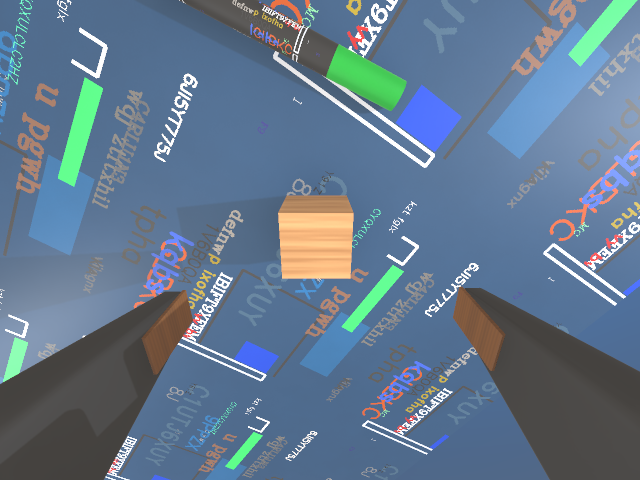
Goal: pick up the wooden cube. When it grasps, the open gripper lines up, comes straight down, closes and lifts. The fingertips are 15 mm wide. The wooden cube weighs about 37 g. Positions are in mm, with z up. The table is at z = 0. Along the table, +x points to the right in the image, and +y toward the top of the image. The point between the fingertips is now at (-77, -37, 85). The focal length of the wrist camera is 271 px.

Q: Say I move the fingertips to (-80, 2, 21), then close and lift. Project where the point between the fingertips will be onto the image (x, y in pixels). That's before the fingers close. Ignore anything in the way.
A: (316, 179)

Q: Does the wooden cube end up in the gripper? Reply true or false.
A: false

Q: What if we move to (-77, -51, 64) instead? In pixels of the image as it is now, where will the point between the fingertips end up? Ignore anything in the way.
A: (321, 302)

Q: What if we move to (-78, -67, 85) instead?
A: (321, 360)

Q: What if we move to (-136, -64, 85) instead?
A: (189, 355)

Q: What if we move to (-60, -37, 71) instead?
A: (361, 285)

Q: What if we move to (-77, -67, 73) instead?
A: (322, 340)

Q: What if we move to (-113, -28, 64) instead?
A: (244, 261)

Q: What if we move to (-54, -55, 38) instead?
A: (361, 280)

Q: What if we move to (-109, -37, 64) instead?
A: (255, 276)
